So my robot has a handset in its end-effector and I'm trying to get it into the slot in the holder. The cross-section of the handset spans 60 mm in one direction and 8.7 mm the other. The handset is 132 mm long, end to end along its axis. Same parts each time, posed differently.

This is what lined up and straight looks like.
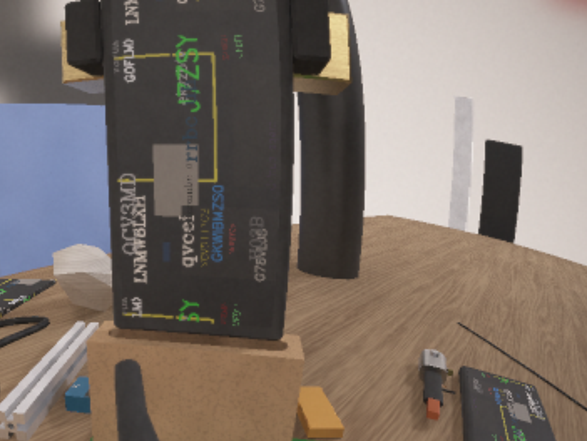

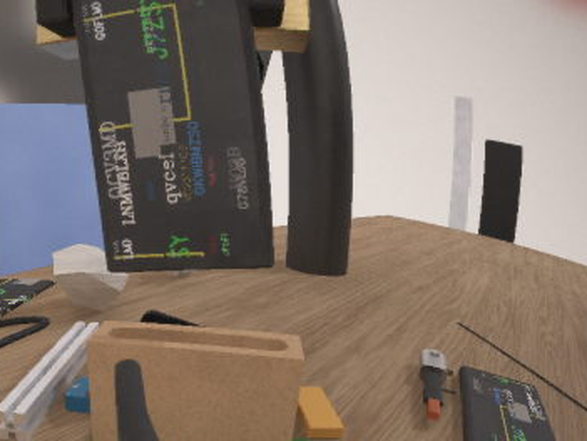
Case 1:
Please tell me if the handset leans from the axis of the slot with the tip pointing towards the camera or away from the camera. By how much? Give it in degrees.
towards, 1°

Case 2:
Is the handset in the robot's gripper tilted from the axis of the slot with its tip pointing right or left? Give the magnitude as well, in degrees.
right, 5°

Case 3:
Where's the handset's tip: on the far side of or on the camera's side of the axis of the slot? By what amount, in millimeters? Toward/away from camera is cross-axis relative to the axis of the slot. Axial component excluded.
far side, 9.1 mm

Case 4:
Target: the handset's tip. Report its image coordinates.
[189, 268]

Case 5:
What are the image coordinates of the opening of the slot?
[197, 337]

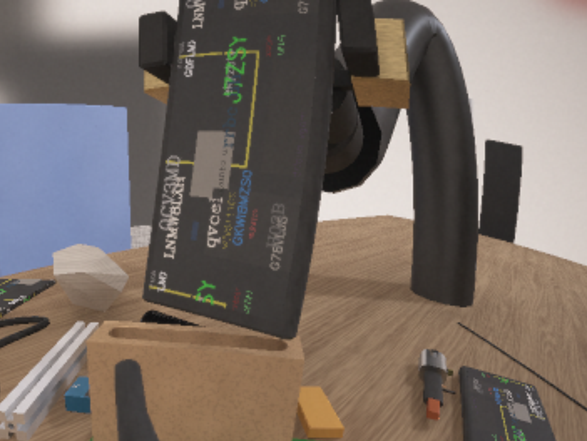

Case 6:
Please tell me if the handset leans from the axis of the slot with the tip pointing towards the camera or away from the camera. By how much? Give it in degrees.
towards, 9°

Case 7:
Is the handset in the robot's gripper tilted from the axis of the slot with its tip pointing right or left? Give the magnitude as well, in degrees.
left, 7°

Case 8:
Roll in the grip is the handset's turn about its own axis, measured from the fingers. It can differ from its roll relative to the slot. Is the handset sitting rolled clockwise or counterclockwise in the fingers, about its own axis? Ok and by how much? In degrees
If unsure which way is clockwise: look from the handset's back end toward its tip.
clockwise, 8°

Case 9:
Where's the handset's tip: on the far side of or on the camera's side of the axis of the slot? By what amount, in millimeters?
camera's side, 0.3 mm

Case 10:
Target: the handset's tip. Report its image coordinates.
[213, 317]

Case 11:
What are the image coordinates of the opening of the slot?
[197, 337]

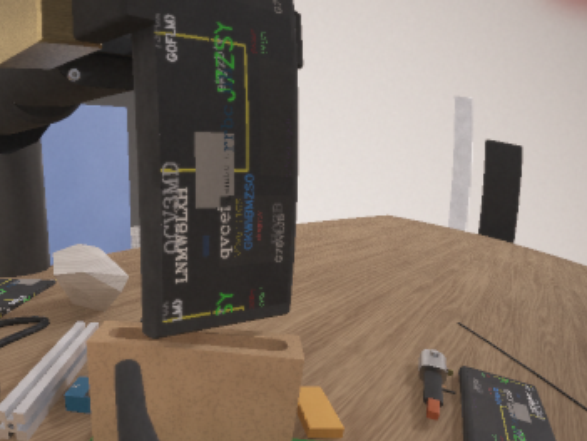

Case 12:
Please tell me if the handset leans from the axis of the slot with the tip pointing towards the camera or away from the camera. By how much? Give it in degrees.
away, 1°

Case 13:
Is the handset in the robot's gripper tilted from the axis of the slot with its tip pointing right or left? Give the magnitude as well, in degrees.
0°

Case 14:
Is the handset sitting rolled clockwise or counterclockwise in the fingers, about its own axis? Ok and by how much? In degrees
clockwise, 13°

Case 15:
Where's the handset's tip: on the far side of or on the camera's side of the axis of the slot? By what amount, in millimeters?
camera's side, 0.1 mm

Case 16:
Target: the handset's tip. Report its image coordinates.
[222, 322]

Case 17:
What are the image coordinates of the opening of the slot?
[197, 337]

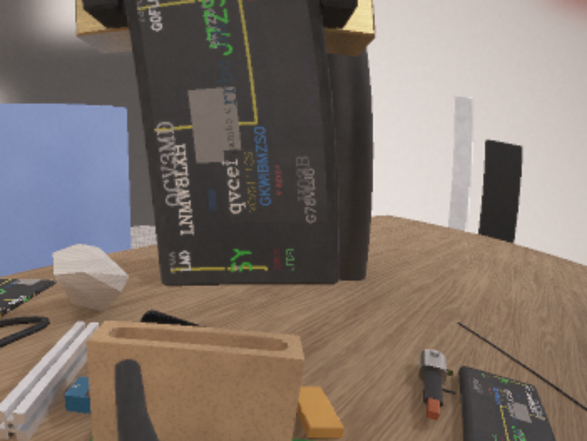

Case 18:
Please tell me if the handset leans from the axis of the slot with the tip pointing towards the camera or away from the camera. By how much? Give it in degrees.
away, 2°

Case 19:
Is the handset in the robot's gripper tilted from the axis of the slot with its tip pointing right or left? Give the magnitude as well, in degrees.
right, 5°

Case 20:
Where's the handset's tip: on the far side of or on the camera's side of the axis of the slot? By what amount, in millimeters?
camera's side, 0.5 mm

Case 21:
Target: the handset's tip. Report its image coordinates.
[249, 282]

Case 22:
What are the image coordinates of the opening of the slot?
[197, 337]

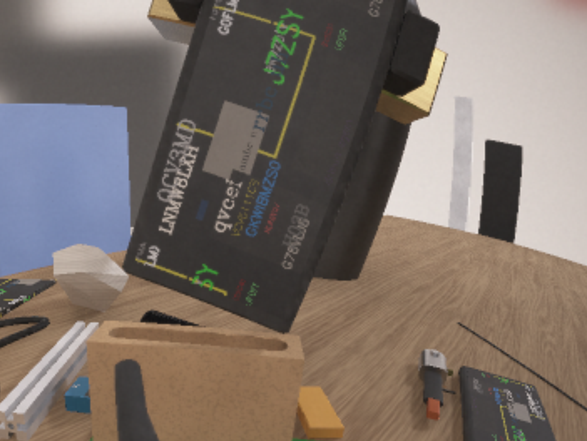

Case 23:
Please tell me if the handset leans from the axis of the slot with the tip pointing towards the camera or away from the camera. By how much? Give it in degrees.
away, 1°

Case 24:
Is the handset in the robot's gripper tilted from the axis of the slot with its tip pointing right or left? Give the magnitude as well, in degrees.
left, 18°

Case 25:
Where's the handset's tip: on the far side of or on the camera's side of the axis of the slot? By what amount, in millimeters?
camera's side, 3.5 mm

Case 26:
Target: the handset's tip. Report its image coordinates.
[205, 299]

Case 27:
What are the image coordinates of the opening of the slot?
[197, 337]

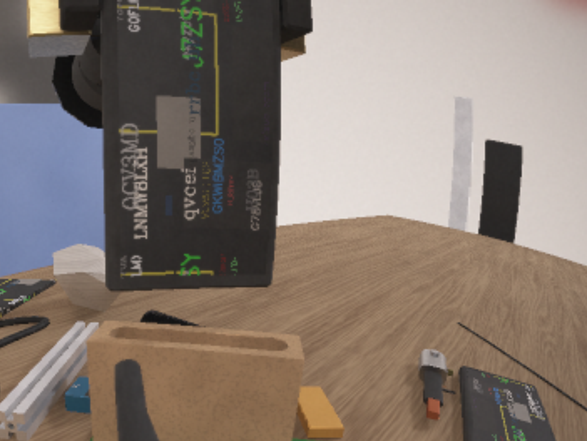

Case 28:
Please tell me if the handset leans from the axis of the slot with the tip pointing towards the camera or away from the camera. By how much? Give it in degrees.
0°

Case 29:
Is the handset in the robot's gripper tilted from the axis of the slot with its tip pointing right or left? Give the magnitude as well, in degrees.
left, 1°

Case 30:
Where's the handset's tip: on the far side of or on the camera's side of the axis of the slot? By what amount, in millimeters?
far side, 3.2 mm

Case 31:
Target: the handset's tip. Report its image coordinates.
[192, 286]

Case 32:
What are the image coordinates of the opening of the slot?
[197, 337]

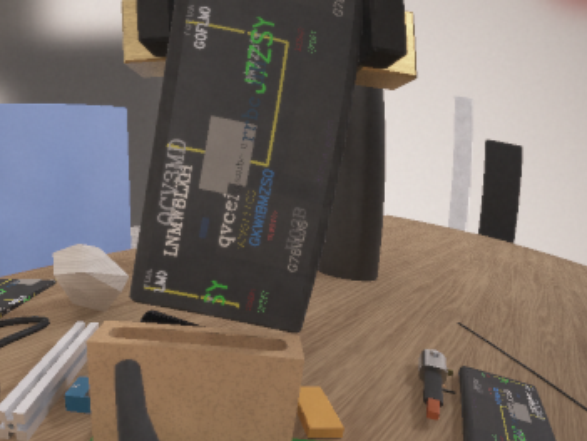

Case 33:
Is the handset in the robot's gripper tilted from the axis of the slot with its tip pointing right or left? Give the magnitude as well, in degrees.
left, 10°

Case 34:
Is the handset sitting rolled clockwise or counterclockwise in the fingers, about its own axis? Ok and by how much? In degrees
counterclockwise, 10°

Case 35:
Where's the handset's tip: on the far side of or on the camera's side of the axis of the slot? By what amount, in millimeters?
camera's side, 3.5 mm

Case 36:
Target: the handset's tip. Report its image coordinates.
[216, 314]

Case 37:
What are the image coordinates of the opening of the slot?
[197, 337]
